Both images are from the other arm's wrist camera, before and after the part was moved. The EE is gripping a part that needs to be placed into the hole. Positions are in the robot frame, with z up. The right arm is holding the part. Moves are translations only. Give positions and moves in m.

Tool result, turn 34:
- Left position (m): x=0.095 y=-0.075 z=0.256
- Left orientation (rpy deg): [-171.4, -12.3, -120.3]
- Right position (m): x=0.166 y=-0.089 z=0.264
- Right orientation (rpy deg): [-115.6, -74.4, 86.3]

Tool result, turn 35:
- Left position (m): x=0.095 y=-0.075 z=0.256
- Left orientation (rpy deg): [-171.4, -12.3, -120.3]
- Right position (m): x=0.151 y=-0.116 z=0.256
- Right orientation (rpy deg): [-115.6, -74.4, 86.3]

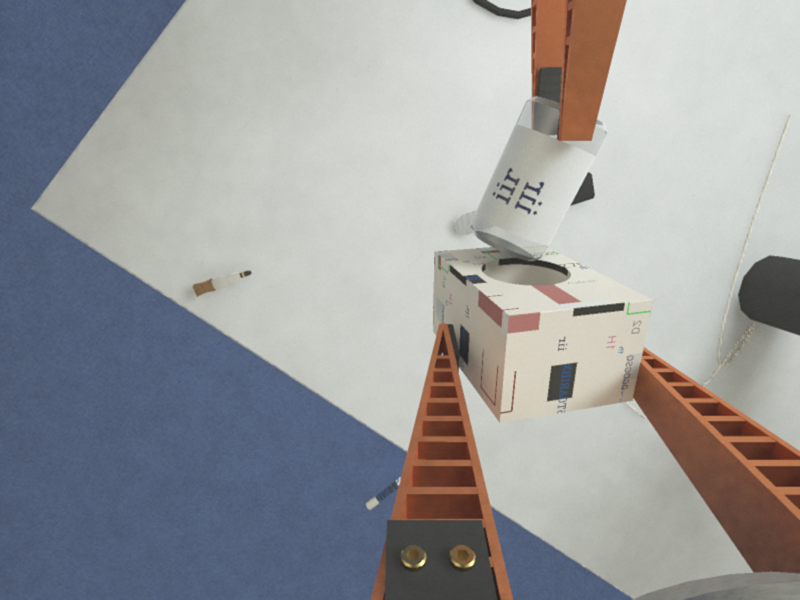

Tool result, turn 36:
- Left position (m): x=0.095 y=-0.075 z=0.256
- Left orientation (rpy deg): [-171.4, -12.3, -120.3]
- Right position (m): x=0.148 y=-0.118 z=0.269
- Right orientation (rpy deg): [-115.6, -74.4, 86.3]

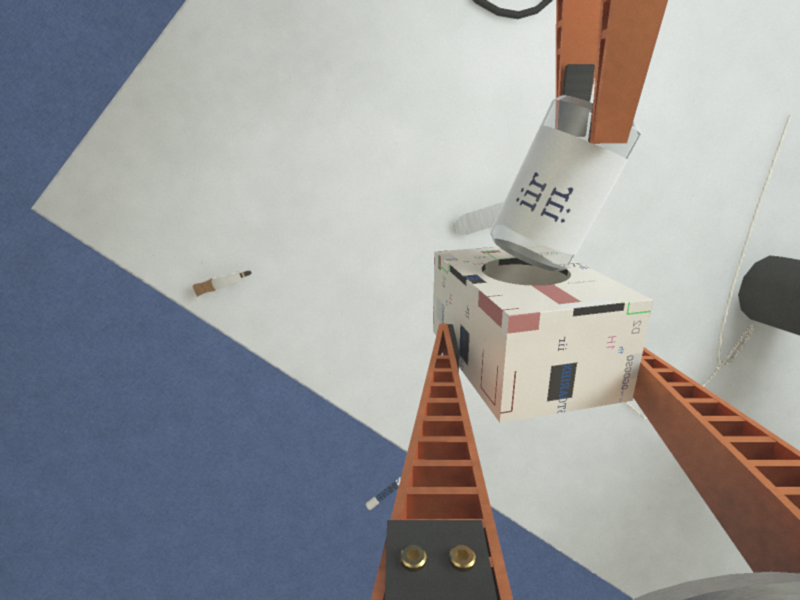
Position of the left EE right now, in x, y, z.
x=0.095 y=-0.075 z=0.256

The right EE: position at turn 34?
x=0.166 y=-0.089 z=0.264
